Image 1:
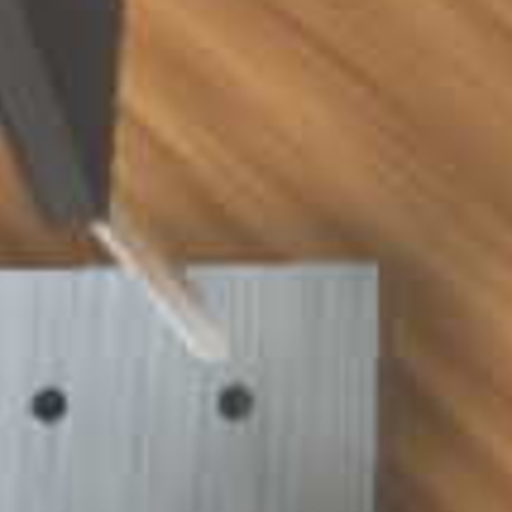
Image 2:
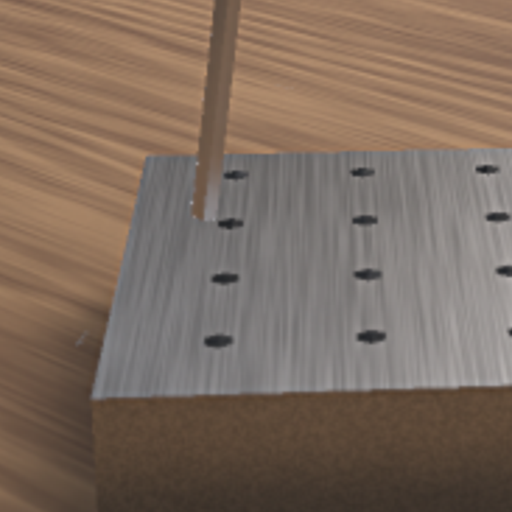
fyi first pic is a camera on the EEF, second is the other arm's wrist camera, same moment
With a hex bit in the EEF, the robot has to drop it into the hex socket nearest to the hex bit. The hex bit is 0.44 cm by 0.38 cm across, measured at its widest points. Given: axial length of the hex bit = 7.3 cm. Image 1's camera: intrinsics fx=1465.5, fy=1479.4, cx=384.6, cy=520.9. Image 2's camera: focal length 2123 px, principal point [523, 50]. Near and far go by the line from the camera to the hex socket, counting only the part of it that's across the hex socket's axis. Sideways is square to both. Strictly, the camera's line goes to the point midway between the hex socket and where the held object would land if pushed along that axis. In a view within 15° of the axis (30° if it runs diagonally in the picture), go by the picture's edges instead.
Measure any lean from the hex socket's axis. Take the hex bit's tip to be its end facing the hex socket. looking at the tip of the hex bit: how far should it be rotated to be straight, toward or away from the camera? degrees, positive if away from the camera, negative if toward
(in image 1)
+7°
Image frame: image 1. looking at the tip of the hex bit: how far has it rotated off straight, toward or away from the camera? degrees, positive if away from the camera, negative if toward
-7°
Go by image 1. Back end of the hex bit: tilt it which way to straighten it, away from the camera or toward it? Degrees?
Toward the camera, 7°
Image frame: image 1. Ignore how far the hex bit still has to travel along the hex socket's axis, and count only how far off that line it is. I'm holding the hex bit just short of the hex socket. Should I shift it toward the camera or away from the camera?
I should shift it away from the camera.
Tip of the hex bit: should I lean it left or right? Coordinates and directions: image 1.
Left.
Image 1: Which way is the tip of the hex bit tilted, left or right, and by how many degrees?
Right, 5 degrees
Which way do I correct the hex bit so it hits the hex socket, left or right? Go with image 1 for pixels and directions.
left
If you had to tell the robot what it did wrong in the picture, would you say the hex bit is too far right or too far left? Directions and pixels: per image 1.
I'd say it's too far right.
